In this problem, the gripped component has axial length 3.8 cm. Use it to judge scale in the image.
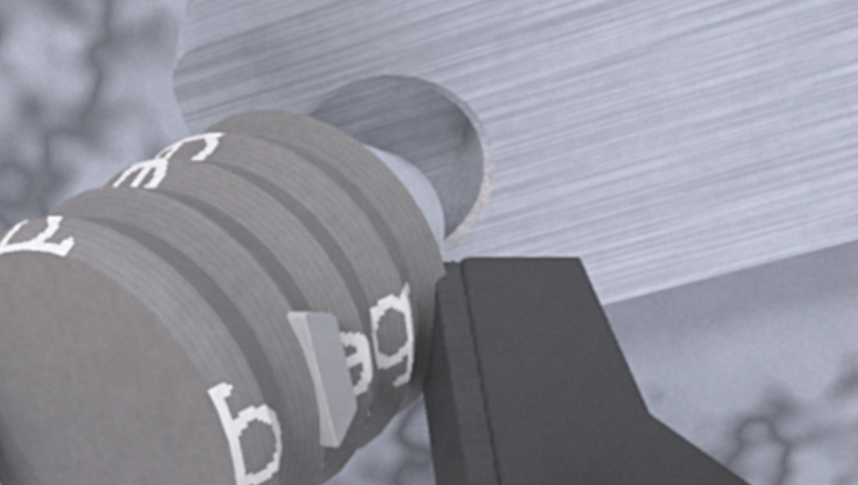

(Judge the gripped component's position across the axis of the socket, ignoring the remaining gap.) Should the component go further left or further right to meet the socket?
right
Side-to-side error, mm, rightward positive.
-0.6 mm
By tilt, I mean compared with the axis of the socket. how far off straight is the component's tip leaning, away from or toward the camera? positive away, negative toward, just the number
+10°
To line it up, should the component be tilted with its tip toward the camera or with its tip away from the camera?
Tilt it 10° with its tip toward the camera.
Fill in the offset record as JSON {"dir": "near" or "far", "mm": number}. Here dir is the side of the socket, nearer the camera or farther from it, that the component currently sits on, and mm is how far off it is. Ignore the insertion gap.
{"dir": "near", "mm": 2.1}
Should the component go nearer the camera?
No
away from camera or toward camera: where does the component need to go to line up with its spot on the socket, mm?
away from camera, 2.1 mm
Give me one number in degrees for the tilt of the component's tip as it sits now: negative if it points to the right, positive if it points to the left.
-33°
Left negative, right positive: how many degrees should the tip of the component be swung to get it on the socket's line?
-33°
